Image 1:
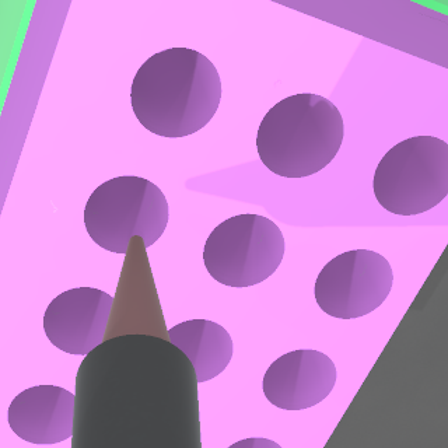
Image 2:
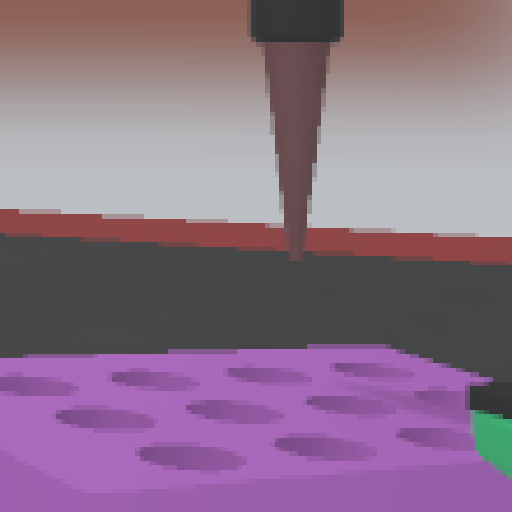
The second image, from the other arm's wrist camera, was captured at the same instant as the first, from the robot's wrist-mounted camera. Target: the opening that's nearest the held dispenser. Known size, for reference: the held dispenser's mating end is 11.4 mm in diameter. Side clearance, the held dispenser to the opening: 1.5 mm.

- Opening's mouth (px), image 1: (126, 215)
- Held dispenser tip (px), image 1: (136, 242)
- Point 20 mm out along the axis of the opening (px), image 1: (138, 277)
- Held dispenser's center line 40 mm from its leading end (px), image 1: (136, 399)
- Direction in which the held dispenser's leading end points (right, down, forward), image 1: [0.00, -0.67, 0.74]
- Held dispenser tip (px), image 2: (295, 260)
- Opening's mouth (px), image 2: (268, 375)
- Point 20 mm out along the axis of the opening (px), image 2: (279, 254)
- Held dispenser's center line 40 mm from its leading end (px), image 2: (296, 19)
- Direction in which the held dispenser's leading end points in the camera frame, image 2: [-0.01, 1.00, -0.02]
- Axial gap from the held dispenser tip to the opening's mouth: 18.6 mm
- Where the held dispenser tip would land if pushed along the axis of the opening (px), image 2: (285, 371)
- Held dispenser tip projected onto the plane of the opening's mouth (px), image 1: (125, 186)

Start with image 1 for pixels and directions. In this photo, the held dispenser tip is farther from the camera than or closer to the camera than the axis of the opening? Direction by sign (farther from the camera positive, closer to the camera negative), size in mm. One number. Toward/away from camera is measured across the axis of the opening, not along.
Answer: -5.3

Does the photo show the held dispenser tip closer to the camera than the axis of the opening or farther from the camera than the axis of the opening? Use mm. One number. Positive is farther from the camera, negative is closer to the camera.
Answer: -5.3

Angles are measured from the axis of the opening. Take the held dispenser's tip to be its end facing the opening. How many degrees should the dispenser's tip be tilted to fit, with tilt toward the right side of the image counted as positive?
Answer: -6°

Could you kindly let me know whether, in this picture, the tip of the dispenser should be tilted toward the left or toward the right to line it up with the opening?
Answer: The tip should be tilted toward the left.
